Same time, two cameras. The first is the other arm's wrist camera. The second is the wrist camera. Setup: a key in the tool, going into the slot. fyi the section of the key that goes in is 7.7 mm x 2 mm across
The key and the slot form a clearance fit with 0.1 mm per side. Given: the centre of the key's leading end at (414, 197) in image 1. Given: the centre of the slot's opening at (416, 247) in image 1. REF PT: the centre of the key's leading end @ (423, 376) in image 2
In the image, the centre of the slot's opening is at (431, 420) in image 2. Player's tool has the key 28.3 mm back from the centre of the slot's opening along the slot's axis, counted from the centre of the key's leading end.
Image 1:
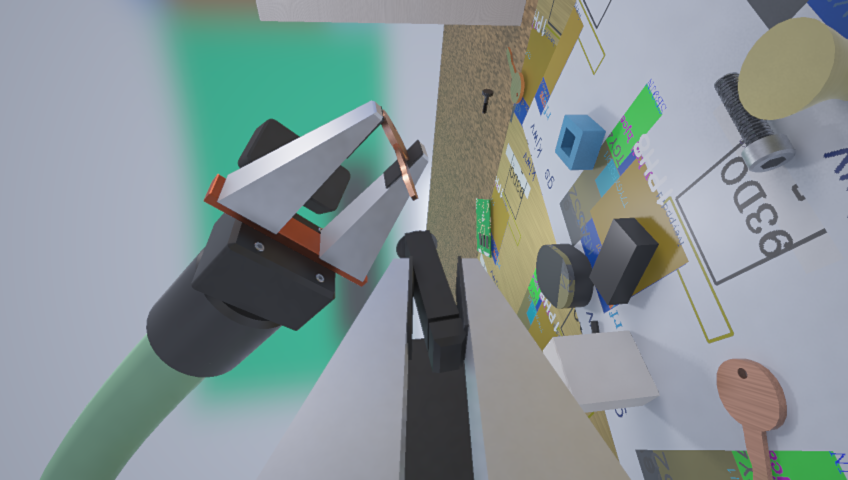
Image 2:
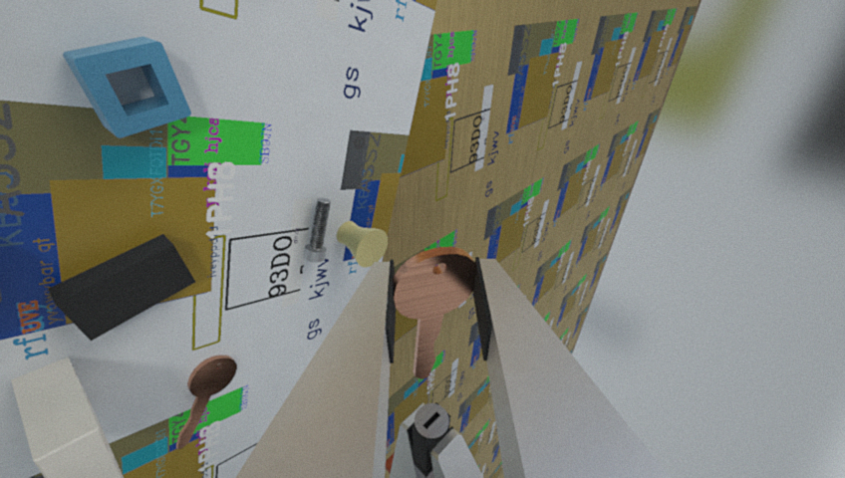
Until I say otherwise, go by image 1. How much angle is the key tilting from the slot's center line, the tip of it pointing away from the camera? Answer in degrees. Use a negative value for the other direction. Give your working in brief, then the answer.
Tip at (414, 197)
50 mm back along its center line: (392, 132)
If it were straight, that would be at (394, 140)
The difference has a component of 8.2 px closer to the camera
At about 1.99 px/mm, that's 8.2 / 1.99 = 4.1 mm
Its rear end leans asin(4.1 / 50) = 5° that way, so its tip points farther from the camera
So: 5
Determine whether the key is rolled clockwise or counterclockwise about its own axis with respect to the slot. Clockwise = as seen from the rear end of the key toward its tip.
clockwise
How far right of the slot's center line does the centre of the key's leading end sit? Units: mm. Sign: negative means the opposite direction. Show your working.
Tip at (414, 197), slot at (416, 247)
Gap along the axis ≈ 28.3 mm
Pushed straight in, it lands at (430, 245)
Its miss has a component of 13.1 px right
Scale that way ≈ 3.1 px/mm
Offset = 13.1 / 3.1 = 4.2 mm
So: 4.2
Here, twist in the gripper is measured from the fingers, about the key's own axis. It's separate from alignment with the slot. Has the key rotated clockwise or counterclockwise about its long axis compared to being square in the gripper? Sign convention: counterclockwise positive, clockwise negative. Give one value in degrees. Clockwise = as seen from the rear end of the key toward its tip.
18
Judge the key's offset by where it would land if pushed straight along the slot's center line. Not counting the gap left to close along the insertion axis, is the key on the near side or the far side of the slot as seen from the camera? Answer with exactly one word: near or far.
far
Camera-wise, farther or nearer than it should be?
Farther
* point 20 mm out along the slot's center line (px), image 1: (406, 211)
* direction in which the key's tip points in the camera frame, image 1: [0.22, 0.68, -0.70]
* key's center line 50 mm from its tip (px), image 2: (436, 274)
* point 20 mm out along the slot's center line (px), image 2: (432, 395)
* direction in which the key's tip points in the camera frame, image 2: [-0.07, 0.78, 0.63]
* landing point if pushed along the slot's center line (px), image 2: (423, 412)
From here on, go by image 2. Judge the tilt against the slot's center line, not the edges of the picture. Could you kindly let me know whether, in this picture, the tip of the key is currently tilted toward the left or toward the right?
The tip is tilted toward the left.
